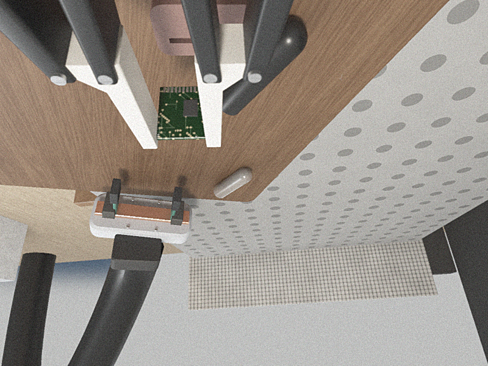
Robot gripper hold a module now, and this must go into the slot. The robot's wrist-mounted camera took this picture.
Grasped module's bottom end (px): (183, 87)
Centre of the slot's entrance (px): (192, 40)
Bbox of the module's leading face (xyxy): [160, 85, 206, 88]
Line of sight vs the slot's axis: 41°
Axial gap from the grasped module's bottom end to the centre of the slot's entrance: 35 mm
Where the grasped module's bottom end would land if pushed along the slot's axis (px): (184, 40)
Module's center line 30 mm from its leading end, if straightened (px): (181, 134)
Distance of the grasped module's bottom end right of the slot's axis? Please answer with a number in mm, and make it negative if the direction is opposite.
-4
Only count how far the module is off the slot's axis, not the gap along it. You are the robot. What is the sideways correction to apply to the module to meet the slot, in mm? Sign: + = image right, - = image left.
+4 mm
